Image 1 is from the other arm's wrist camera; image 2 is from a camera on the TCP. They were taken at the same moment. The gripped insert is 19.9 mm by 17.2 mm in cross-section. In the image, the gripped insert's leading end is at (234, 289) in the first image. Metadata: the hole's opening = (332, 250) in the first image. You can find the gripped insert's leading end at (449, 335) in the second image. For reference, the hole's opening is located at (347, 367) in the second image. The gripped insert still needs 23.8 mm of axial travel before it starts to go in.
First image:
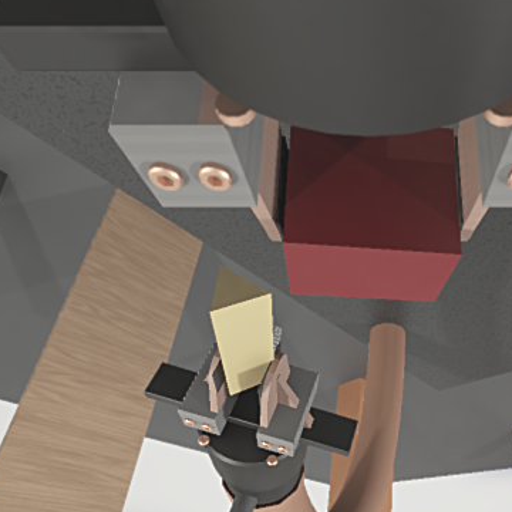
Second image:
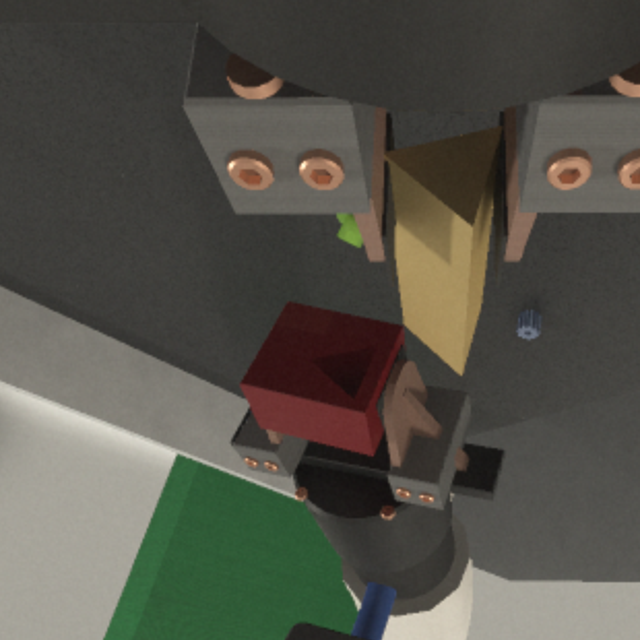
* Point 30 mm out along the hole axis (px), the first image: (330, 300)
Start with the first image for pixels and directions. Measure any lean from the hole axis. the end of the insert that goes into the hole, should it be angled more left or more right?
left
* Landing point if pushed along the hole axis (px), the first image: (215, 245)
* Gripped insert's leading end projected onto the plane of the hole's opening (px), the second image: (448, 393)
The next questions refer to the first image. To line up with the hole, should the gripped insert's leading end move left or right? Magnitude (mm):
Right, 30.1 mm
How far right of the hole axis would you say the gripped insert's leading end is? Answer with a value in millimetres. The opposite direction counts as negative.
-30.1
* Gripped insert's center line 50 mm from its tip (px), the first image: (246, 370)
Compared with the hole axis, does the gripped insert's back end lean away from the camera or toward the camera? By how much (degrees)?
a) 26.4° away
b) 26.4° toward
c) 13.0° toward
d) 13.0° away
c
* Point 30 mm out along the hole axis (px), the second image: (330, 289)
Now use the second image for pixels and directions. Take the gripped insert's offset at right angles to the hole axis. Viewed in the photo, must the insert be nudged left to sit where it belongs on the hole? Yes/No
Yes
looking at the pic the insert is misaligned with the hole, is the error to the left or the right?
to the right
